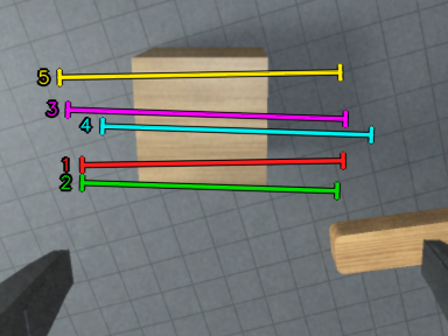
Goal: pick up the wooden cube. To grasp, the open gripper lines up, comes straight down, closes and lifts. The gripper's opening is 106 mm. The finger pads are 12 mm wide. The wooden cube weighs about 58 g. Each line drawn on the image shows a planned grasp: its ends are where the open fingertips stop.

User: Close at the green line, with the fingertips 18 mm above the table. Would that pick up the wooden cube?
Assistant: No.
